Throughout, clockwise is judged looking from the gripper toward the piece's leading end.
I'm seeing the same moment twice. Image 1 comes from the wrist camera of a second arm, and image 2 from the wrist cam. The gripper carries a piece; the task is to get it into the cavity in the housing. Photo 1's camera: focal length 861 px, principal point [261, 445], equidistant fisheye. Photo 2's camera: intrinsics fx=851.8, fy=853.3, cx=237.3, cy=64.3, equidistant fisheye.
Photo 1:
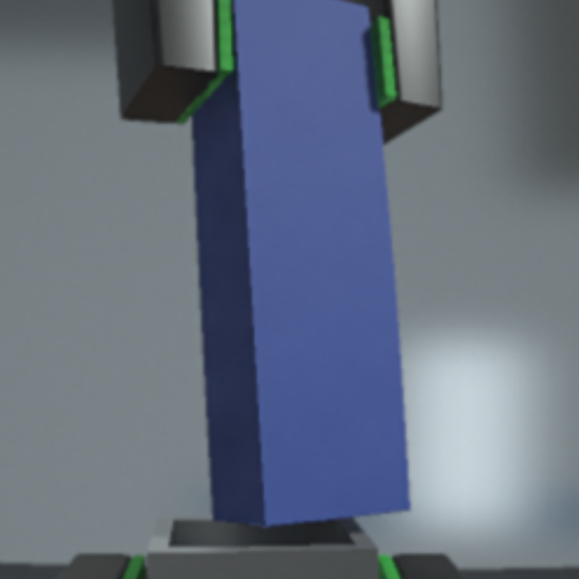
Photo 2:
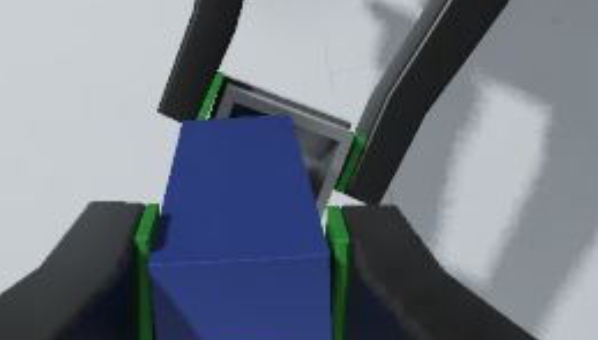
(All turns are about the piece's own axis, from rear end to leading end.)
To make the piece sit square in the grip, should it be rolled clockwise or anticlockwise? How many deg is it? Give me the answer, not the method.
Clockwise, 4 degrees
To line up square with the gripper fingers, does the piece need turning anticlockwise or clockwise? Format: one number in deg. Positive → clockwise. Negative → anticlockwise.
4
